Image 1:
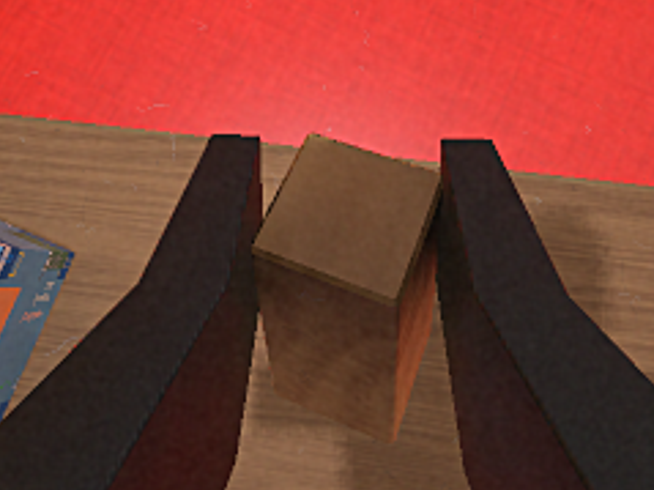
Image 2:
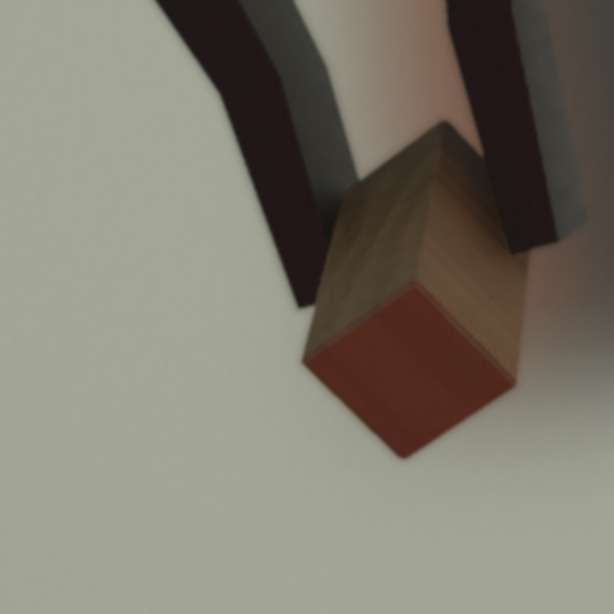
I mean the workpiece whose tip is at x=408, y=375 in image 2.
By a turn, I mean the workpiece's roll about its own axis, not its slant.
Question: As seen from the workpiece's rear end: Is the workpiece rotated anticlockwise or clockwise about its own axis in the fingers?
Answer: Clockwise

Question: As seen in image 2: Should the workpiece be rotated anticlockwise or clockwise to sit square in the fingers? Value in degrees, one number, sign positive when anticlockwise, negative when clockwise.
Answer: -21

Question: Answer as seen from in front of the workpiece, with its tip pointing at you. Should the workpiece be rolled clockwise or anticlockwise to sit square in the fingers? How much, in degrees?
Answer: 21° clockwise

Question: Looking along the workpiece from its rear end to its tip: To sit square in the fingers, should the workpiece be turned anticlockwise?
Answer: Yes
